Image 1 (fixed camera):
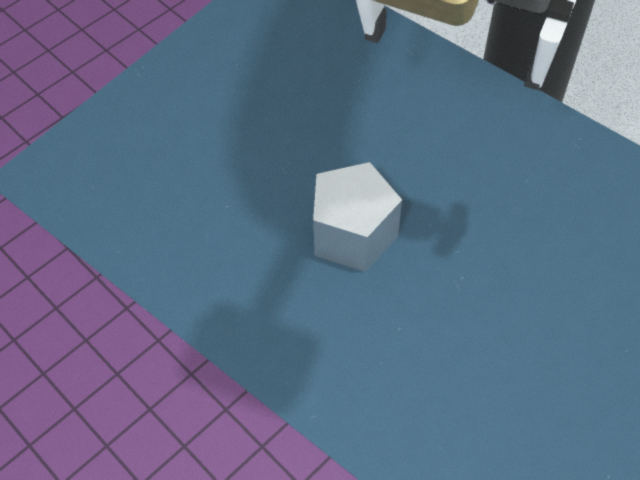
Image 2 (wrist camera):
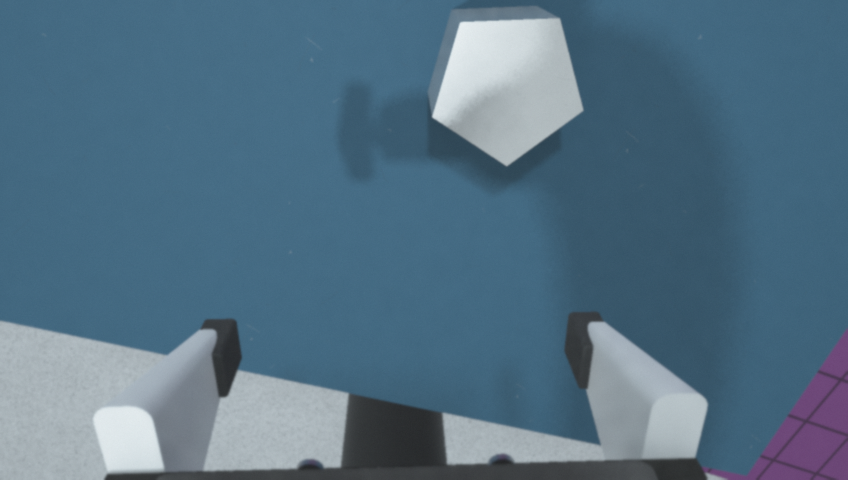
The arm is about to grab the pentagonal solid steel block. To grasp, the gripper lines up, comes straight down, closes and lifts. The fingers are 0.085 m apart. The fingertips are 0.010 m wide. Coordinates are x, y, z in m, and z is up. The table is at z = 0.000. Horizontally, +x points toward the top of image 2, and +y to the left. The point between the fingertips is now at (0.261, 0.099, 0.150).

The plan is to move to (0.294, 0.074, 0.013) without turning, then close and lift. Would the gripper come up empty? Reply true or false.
true

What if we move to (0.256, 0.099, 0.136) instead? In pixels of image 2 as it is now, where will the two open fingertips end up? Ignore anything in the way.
(253, 326) and (552, 320)

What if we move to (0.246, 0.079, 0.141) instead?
(325, 363) and (622, 357)

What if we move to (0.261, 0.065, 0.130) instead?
(374, 296) and (665, 291)

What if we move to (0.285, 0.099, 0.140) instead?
(237, 237) and (565, 232)

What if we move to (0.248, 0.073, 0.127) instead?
(350, 328) and (629, 323)

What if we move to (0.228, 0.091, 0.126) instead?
(296, 382) and (564, 376)
